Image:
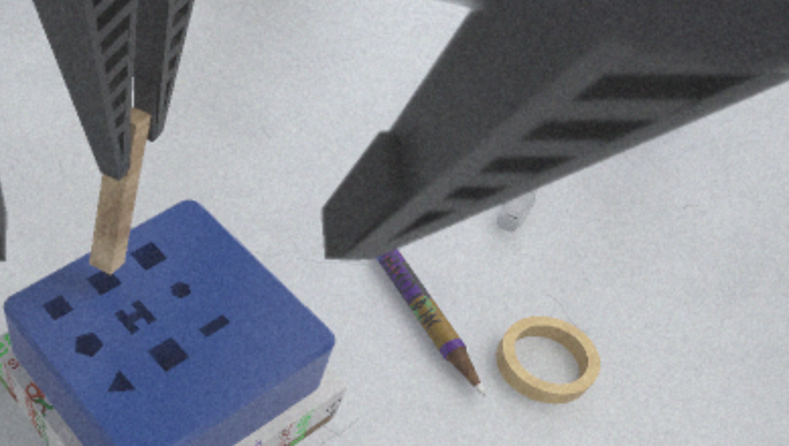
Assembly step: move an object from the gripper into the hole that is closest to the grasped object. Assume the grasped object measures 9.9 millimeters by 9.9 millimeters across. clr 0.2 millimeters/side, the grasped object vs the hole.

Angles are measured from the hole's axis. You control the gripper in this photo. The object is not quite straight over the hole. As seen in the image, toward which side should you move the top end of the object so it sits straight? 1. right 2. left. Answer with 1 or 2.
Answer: 2
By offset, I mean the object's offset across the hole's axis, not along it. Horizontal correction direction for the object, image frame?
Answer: left
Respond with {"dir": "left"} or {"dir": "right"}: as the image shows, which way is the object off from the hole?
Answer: {"dir": "right"}
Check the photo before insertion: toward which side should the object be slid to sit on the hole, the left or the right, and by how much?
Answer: The left, 1.3 mm
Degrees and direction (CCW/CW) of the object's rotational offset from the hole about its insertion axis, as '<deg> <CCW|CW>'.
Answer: 22 CCW
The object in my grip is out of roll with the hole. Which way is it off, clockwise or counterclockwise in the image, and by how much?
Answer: Counterclockwise, by 22°.
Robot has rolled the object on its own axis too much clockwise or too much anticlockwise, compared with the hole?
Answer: anticlockwise
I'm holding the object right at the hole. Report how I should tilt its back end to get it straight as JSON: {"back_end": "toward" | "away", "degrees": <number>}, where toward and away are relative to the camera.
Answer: {"back_end": "toward", "degrees": 14}
